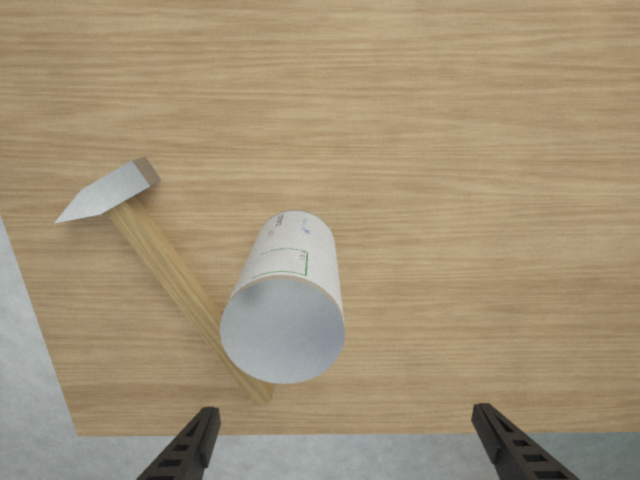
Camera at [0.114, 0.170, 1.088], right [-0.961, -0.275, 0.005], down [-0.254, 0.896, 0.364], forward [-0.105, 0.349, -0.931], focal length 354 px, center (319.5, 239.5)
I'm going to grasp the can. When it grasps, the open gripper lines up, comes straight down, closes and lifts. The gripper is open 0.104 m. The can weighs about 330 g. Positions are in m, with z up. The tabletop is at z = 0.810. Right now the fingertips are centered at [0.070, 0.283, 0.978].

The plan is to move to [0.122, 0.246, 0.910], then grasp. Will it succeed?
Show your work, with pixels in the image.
Open fingertips: [170, 242] and [362, 239]
Their height above the table: 0.100 m
Way in: clear.
Between the pads: nothing. They close 0.007 m to the side of it.
Answer: No.

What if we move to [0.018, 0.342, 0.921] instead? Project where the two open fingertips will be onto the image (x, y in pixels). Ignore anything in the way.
[307, 424] and [470, 422]

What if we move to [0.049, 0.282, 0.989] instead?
[266, 447] and [533, 443]

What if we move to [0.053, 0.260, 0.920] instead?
[285, 303] and [474, 301]

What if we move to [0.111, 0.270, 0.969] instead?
[133, 354] and [385, 351]

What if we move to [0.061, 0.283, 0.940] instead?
[257, 358] and [458, 355]

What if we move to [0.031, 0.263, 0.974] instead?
[325, 392] and [575, 389]

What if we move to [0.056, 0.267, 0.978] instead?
[261, 392] and [520, 389]
